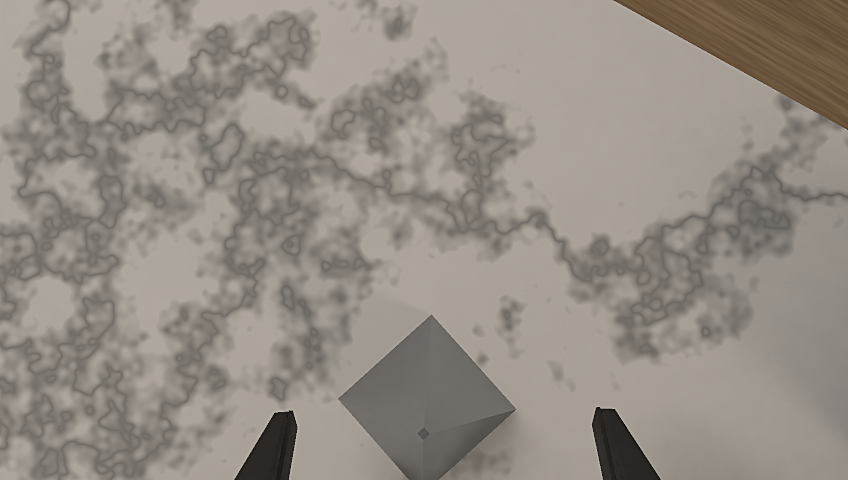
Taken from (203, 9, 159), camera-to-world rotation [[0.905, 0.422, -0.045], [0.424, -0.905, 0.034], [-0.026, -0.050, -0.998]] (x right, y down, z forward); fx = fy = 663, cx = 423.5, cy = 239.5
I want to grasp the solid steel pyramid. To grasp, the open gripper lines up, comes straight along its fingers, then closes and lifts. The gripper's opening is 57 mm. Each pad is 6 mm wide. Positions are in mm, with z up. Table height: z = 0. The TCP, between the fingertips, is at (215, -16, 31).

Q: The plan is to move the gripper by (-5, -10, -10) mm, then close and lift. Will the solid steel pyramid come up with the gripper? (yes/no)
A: no

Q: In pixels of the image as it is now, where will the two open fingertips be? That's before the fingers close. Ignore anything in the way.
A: (266, 440) and (542, 437)
